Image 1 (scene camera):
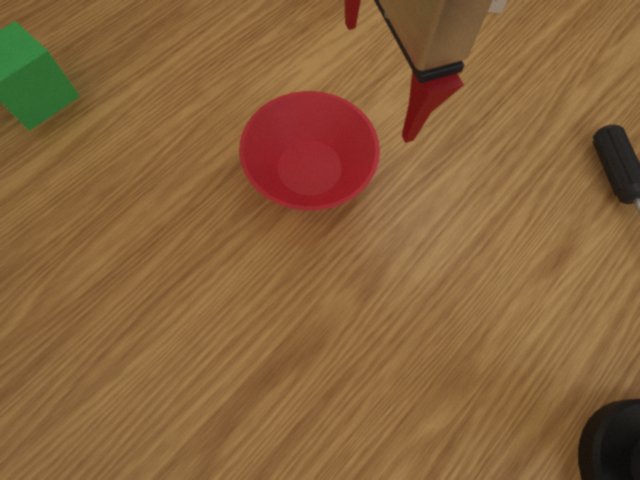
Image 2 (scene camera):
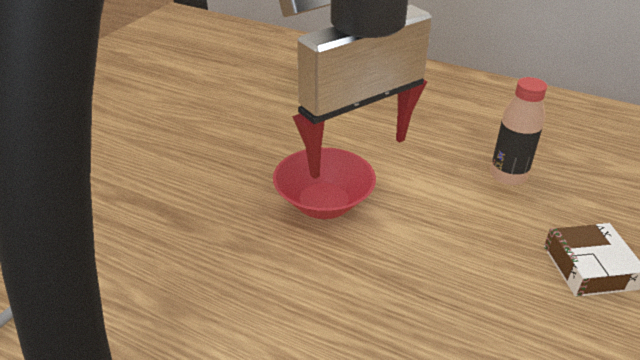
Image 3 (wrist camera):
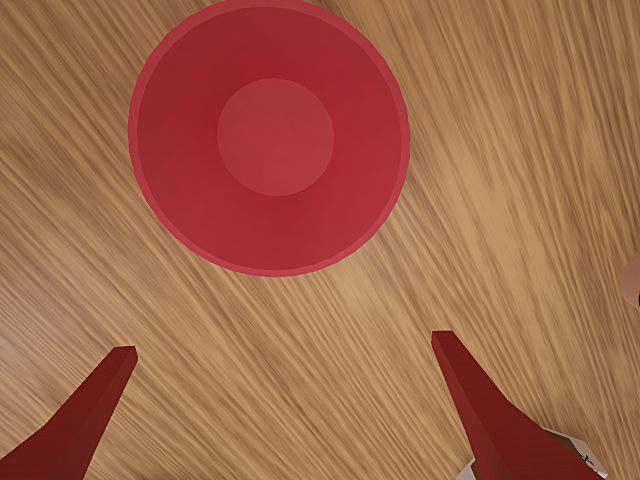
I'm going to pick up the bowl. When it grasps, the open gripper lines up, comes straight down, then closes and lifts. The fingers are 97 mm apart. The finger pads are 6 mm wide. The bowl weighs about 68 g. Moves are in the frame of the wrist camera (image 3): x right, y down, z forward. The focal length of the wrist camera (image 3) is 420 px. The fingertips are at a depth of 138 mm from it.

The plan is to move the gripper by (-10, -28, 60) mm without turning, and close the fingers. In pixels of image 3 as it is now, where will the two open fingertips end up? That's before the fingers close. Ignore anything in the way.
(171, 257) and (377, 248)

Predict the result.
It slips out as the fingers close.
